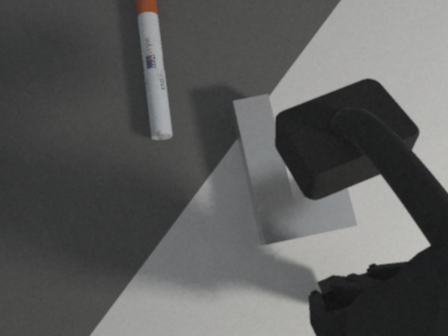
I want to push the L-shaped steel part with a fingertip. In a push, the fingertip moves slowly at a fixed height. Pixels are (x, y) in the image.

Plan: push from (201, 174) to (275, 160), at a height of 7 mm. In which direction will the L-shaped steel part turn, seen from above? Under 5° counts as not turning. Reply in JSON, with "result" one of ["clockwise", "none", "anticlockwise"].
{"result": "clockwise"}
